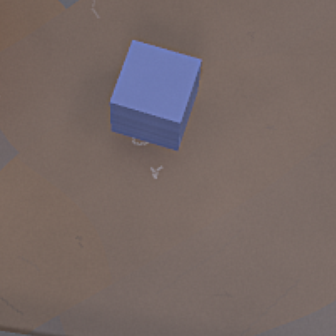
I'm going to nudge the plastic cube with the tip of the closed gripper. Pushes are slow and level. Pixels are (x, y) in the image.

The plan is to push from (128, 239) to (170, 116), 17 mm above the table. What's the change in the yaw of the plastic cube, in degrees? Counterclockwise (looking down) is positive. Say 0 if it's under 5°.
35
